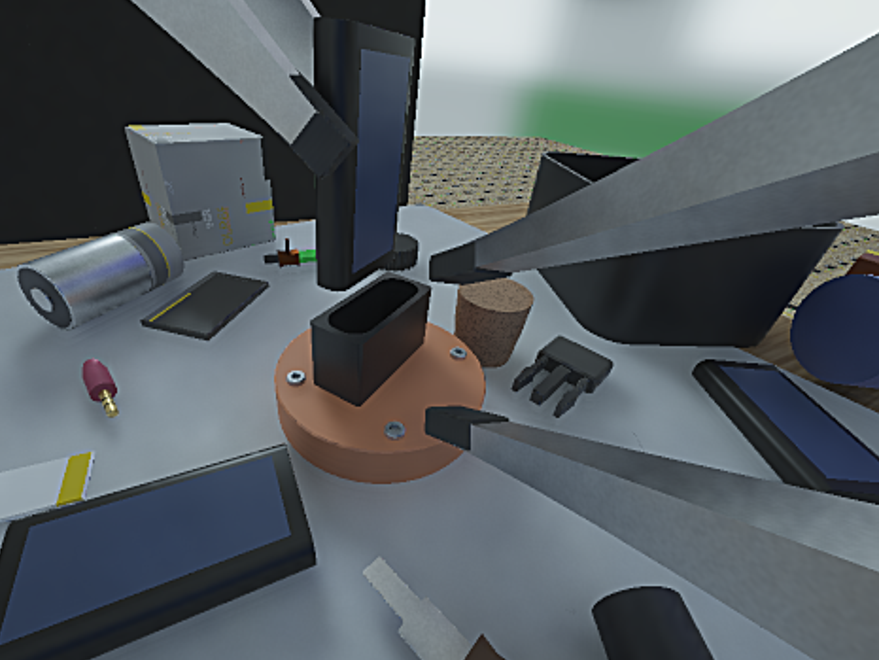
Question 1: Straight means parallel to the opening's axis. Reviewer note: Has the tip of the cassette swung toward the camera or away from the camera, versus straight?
The tip has swung 2° toward the camera.

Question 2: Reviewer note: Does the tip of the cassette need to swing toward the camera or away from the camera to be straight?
The tip needs to swing 2° away from the camera.

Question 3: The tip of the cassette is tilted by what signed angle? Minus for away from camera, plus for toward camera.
+2°

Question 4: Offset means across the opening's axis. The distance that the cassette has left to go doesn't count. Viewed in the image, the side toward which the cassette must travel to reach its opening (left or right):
Right

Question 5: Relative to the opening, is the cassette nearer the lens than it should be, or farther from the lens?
Farther

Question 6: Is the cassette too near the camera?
No

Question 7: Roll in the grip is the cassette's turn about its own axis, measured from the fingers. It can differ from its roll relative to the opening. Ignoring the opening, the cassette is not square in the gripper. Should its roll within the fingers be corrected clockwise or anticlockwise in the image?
Anticlockwise

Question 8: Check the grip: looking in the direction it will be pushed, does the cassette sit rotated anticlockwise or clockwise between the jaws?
It sits rotated clockwise between the jaws.

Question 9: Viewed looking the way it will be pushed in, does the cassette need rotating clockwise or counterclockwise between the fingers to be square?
counterclockwise

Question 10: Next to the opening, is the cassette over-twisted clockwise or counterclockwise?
counterclockwise
